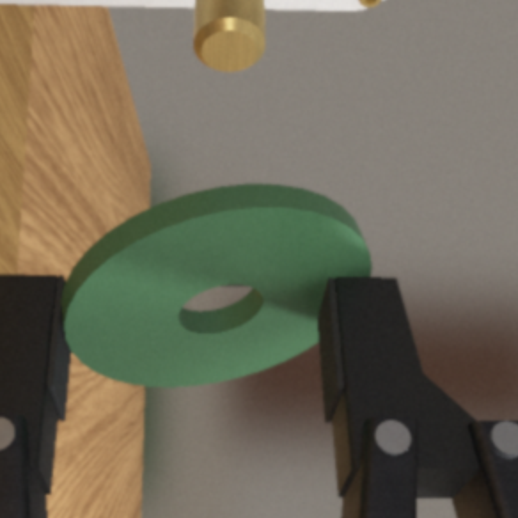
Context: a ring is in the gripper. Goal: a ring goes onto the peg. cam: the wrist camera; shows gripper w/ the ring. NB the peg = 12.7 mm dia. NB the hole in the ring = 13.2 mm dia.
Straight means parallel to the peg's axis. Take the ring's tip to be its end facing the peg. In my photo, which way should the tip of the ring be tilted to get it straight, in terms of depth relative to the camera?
Toward the camera
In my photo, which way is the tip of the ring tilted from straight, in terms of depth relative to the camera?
Away from the camera
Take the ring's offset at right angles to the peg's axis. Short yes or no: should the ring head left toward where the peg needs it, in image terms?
No
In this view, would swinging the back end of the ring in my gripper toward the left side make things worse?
No
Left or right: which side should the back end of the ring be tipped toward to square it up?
Left
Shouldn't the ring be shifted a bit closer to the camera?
Yes
